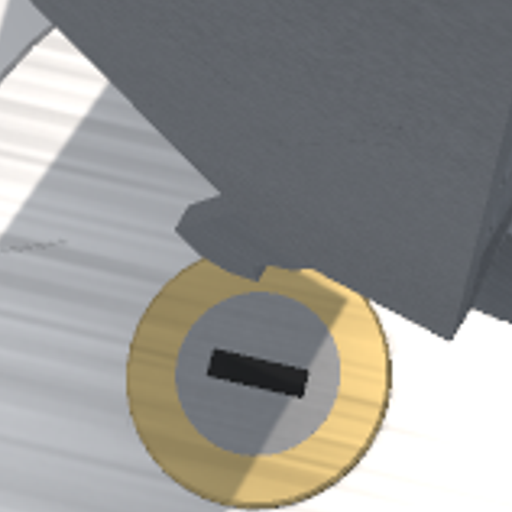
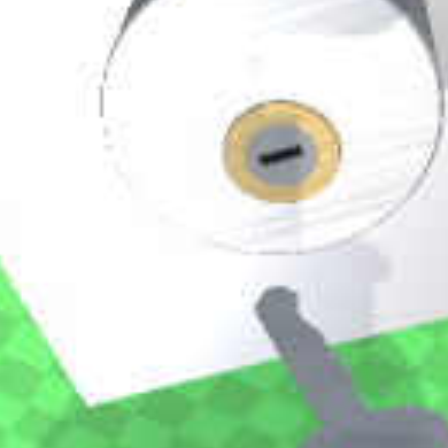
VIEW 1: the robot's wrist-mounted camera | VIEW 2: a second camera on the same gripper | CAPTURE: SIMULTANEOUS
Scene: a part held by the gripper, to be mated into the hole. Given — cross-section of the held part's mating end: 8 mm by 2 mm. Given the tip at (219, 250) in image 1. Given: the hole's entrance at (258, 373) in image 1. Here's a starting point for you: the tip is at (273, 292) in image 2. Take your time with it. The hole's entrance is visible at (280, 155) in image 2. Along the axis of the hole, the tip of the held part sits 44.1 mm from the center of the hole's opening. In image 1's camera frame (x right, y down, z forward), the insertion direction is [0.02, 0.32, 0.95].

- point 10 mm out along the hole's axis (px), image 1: (248, 350)
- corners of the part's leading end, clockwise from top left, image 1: (212, 229), (240, 246), (226, 271), (197, 253)
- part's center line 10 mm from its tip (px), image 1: (256, 241)
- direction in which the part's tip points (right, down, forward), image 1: [-0.31, 0.15, 0.94]
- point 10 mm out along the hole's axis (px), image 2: (278, 182)
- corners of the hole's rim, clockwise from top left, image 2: (257, 156), (300, 144), (304, 155), (262, 166)
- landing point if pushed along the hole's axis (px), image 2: (283, 152)
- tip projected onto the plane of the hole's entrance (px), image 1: (266, 368)

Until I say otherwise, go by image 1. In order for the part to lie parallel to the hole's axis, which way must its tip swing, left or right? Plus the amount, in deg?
right, 19.6°

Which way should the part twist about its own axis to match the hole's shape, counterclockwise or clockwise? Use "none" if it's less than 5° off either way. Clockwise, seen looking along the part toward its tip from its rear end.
counterclockwise

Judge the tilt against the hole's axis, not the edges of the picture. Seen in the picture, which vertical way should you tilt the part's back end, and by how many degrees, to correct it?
Up, 8.8°

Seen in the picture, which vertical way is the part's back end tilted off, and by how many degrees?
Down, 8.8°

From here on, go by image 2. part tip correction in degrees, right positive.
21.2

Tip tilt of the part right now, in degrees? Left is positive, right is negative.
+21.2°
